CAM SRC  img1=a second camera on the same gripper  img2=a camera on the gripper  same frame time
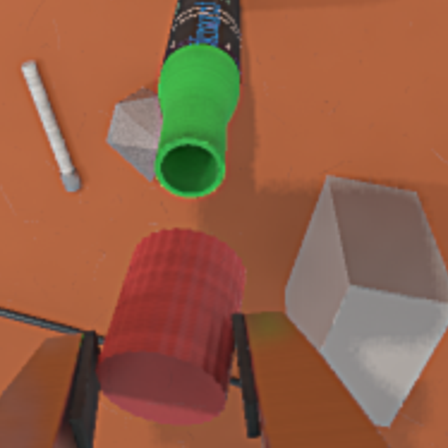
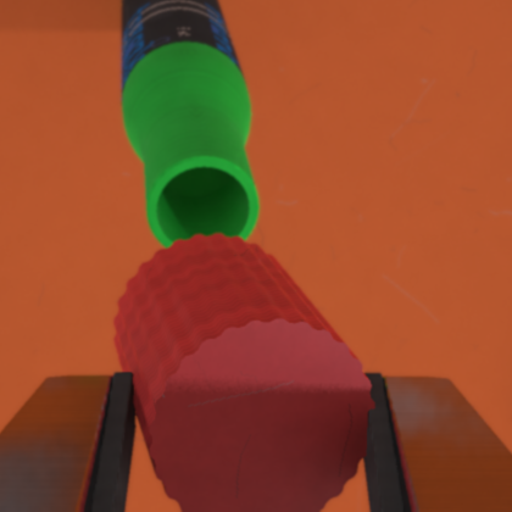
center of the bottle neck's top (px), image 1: (189, 169)
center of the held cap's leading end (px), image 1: (188, 268)
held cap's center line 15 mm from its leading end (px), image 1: (170, 343)
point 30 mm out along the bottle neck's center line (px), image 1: (178, 265)
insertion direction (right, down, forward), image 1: [0.09, -0.56, 0.83]
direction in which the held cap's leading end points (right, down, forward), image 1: [0.21, -0.67, 0.72]
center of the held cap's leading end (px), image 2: (207, 323)
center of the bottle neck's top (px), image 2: (203, 209)
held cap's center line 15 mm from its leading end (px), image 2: (241, 386)
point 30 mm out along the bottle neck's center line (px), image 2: (223, 331)
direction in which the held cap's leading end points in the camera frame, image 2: [-0.24, -0.23, 0.95]
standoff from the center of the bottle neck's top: 29.8 mm
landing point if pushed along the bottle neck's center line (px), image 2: (190, 204)
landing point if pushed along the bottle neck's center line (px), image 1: (197, 172)
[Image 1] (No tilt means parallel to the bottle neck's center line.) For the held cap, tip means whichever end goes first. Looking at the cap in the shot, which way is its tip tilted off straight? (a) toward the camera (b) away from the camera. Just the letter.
a
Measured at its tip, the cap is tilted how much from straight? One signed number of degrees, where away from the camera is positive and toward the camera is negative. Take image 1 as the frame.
-9°
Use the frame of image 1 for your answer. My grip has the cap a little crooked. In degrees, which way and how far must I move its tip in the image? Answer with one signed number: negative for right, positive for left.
6°
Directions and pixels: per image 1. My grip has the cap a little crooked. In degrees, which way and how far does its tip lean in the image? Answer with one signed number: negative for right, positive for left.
-6°
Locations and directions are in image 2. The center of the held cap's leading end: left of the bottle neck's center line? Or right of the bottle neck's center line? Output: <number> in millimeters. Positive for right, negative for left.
-1.5
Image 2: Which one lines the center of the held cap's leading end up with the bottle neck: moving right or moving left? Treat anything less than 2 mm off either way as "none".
none
